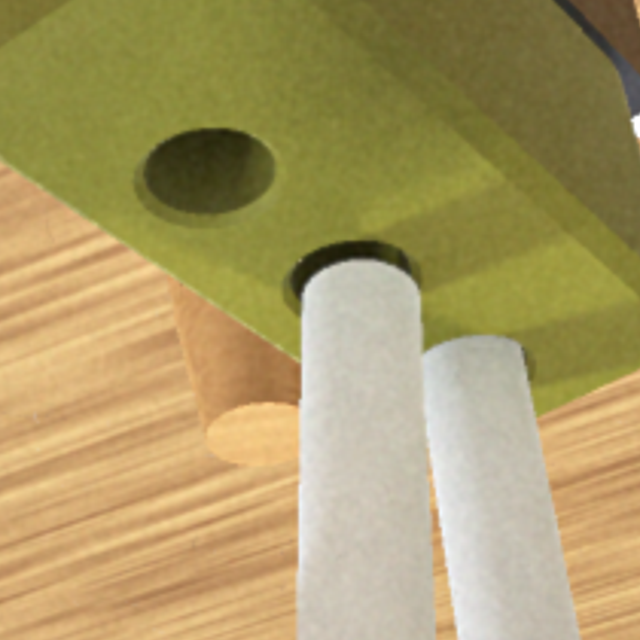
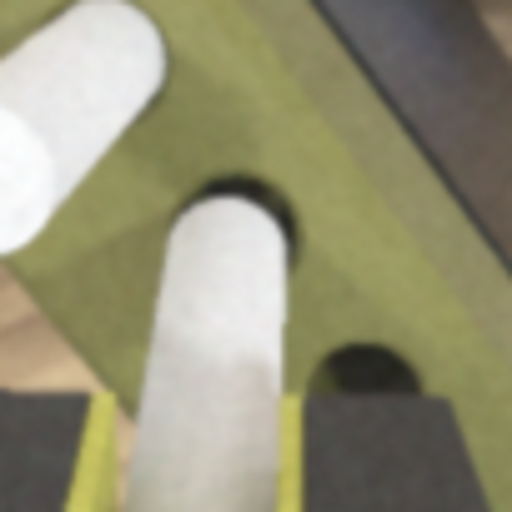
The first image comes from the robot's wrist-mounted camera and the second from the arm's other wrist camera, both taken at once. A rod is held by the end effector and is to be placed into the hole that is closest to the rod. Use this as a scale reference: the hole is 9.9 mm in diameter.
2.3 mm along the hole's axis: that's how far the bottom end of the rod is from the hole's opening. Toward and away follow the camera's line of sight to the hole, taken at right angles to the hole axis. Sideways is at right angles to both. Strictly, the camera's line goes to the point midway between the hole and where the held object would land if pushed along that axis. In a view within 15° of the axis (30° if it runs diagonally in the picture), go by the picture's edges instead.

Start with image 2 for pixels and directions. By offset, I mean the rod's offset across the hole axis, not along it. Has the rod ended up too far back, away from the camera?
Yes

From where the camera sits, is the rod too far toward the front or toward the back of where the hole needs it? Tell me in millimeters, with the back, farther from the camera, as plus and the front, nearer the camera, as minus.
+1.0 mm

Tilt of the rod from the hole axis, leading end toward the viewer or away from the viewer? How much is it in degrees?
toward, 2.4°

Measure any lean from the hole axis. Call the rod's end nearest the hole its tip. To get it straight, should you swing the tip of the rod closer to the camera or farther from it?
farther

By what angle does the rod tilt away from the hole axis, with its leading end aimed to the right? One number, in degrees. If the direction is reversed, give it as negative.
-7.1

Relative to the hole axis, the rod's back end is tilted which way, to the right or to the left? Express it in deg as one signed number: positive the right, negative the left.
7.1
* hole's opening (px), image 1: [351, 284]
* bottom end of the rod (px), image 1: [361, 300]
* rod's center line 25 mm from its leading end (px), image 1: [365, 569]
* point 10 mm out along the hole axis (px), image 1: [365, 387]
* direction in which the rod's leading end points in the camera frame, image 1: [0.00, -0.69, 0.72]
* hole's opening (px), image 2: [236, 235]
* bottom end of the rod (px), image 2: [226, 253]
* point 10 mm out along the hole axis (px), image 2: [219, 271]
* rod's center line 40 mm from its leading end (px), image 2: [202, 492]
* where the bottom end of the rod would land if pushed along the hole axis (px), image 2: [229, 245]
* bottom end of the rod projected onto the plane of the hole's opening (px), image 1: [358, 278]
